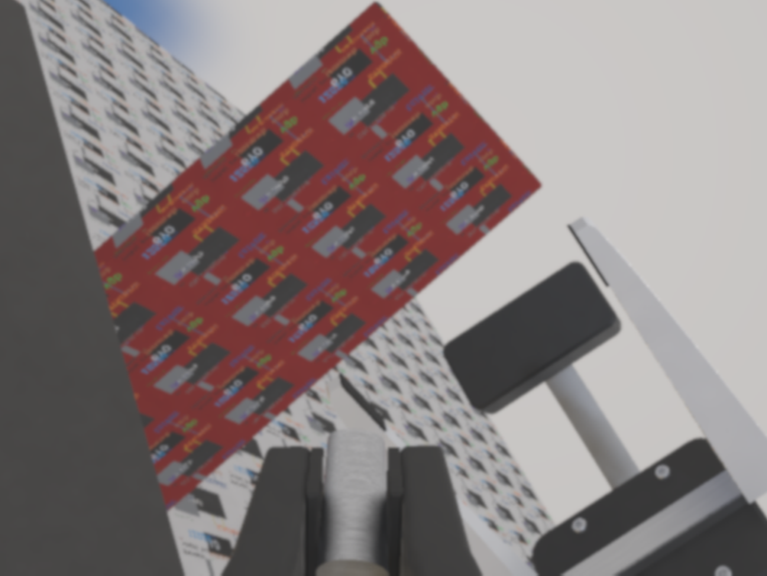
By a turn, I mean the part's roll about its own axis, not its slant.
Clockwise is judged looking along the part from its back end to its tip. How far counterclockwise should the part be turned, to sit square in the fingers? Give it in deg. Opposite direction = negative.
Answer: 7
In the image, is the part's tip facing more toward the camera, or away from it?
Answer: Away
